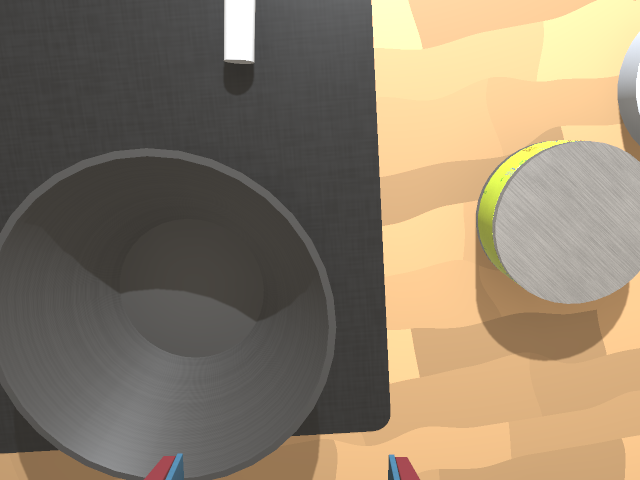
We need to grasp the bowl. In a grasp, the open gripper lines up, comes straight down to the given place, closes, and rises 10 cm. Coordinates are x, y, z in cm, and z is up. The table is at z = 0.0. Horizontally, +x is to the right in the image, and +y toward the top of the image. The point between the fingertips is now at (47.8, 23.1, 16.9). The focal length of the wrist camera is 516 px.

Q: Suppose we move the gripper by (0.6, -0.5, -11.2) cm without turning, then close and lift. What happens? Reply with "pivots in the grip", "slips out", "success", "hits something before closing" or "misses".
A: pivots in the grip

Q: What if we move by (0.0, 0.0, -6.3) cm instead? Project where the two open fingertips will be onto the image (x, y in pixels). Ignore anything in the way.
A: (225, 371) and (368, 372)
